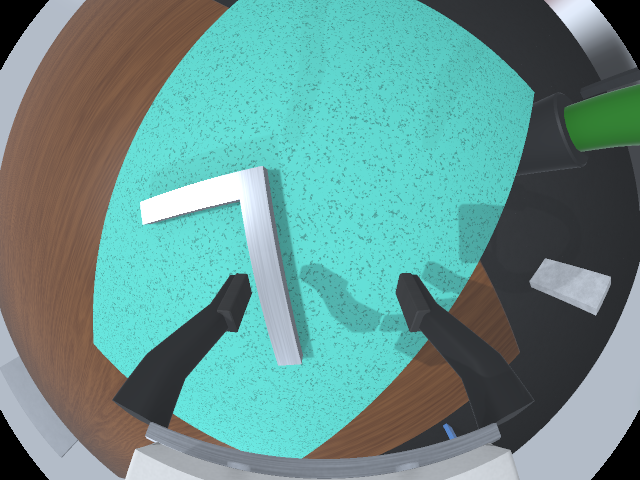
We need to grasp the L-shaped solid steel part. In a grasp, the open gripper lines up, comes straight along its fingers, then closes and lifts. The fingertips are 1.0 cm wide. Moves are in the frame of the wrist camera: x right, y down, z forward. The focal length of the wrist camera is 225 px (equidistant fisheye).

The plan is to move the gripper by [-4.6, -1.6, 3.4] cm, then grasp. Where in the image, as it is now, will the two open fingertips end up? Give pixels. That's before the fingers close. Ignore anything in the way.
[203, 248] and [308, 248]

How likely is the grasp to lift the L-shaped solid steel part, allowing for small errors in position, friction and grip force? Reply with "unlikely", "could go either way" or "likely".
likely
